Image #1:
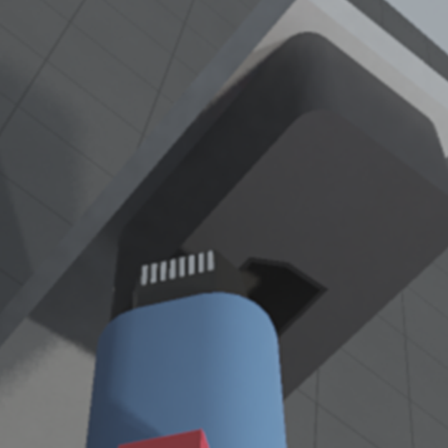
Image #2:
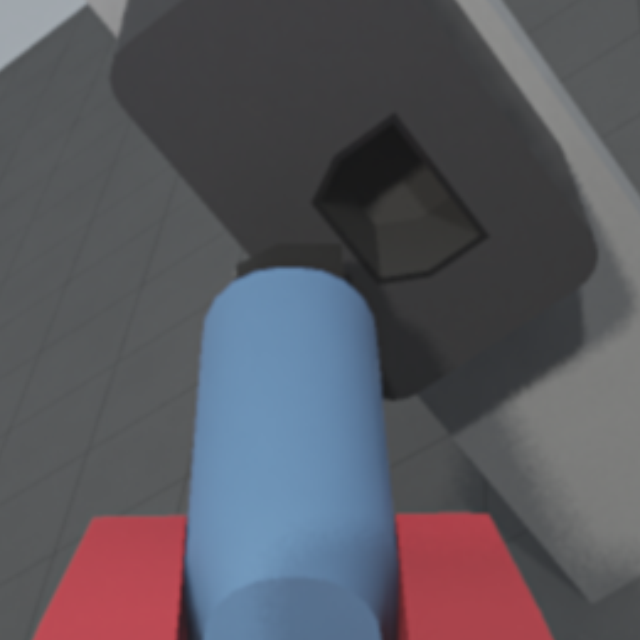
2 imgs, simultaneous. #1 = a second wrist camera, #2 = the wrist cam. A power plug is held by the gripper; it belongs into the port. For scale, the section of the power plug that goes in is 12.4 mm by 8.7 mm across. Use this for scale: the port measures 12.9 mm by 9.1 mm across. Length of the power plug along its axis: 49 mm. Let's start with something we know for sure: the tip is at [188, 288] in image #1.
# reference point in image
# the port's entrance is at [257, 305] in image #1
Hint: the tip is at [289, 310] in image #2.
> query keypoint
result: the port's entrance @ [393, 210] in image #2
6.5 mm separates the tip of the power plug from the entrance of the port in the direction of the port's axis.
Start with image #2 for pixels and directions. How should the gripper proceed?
Twist the power plug 37 deg counterclockwise, as seen from its rear end. Shift the power plug 0.94 cm right and 0.54 cm toward the camera. Then push it straight in.
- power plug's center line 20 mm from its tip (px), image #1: [186, 403]
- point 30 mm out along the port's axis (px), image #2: [416, 381]
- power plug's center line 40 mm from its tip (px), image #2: [291, 587]
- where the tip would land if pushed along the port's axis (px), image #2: [288, 276]
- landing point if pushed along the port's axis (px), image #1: [188, 255]
